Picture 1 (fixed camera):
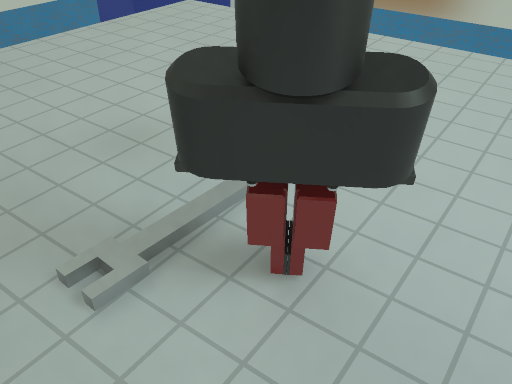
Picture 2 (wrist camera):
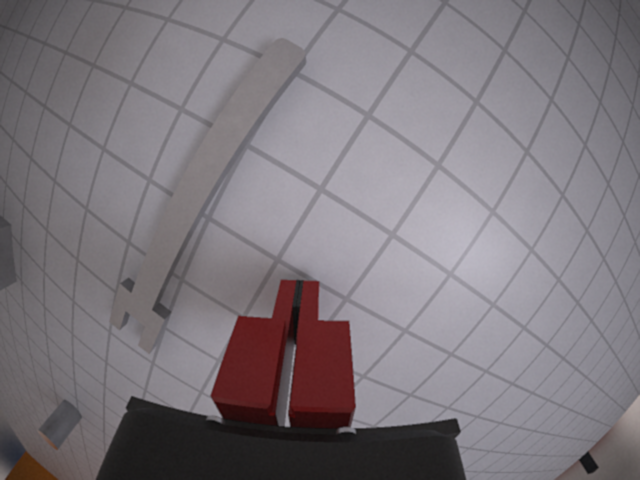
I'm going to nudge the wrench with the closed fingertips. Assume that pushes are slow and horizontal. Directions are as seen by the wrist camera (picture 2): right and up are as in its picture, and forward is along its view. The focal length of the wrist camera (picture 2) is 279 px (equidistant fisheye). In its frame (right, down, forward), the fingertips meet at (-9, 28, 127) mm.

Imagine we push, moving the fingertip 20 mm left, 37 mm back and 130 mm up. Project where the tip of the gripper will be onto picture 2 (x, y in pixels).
(253, 7)

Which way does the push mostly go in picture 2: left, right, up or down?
up

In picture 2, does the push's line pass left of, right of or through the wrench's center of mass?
Right of it

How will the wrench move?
It slides, and turns counterclockwise by about 15° (seen from above).

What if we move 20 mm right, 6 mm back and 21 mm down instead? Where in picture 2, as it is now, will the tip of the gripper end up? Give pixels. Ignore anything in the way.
(343, 345)

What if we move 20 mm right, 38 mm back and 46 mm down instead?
(347, 431)
